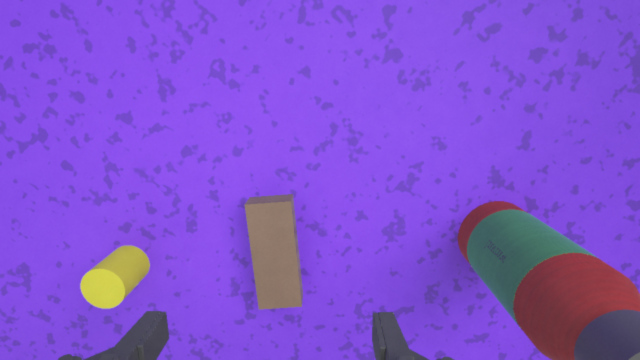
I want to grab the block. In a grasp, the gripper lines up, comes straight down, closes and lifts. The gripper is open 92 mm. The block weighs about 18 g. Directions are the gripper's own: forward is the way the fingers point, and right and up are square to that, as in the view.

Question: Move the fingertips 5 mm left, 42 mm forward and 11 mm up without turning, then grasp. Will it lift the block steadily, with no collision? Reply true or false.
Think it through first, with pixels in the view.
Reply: Open fingertips: (188, 260) and (355, 261)
Their height above the table: 10 mm
Way in: clear.
The fingers overlap it by 3 mm from their tips.
Width at the pads: 24 mm
Once gripped, the pads press on it head-on.
Weight: about 18 g
Center of mass: (275, 252), 4 mm horizontally from the middle of where it's gripped
The pads can hold that.
Answer: true

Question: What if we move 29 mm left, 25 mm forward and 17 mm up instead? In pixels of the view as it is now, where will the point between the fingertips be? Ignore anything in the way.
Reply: (218, 264)
